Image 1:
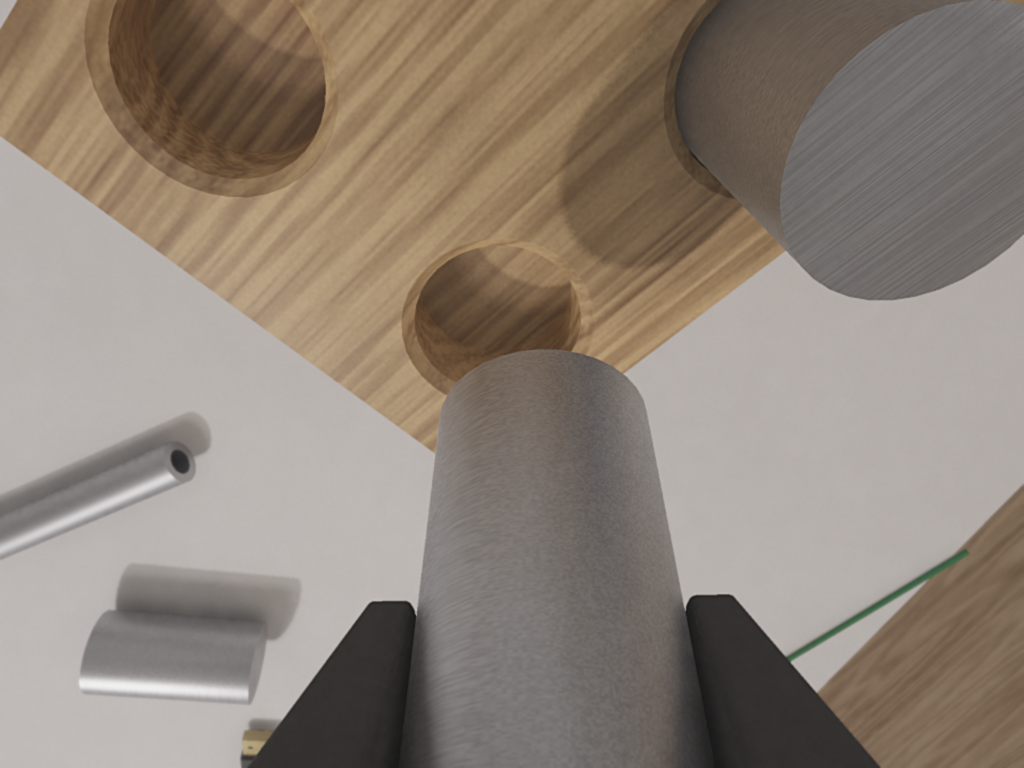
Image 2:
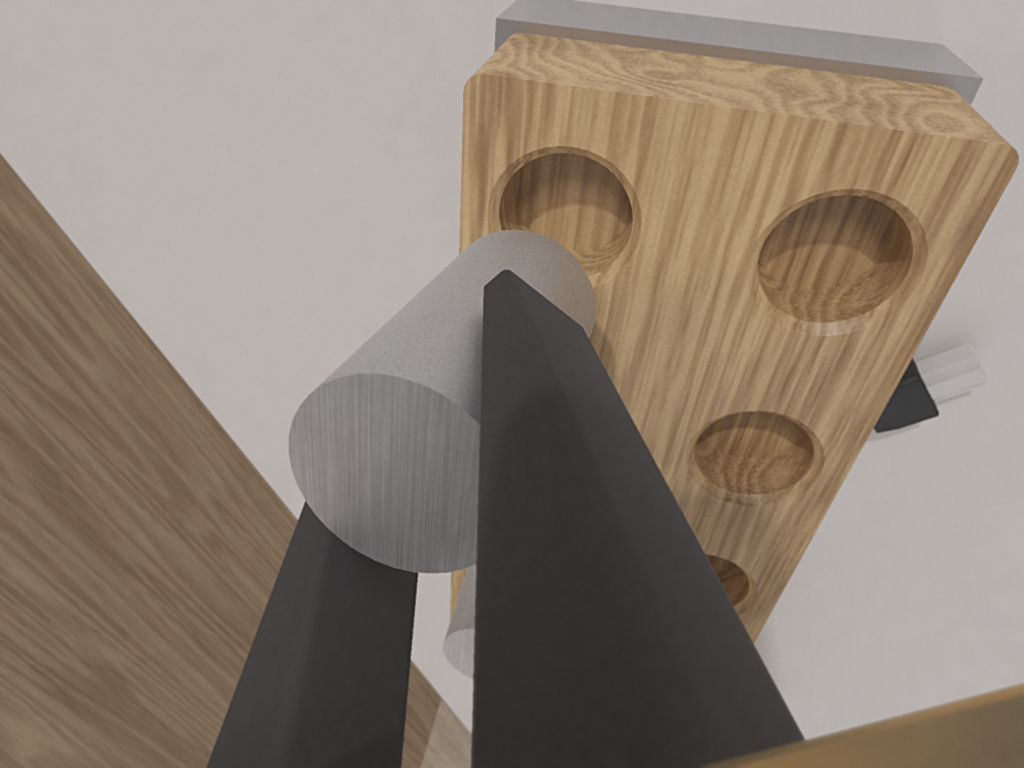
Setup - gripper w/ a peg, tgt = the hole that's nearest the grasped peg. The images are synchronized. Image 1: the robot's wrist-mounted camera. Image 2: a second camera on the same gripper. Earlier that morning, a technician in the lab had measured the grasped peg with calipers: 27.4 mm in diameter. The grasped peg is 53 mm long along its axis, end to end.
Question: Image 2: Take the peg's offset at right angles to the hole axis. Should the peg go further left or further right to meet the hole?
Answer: right

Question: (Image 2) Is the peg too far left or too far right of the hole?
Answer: left

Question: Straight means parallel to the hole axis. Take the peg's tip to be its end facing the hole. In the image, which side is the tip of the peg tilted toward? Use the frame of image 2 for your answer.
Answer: Right

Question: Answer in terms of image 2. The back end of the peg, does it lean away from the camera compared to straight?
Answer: No

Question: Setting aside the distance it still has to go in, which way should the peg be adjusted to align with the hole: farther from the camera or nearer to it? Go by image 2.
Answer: Nearer
